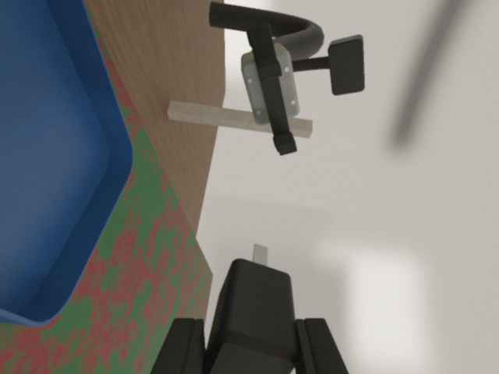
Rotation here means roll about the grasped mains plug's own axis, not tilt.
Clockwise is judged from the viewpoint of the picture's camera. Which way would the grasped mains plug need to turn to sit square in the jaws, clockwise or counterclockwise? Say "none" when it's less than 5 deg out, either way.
counterclockwise
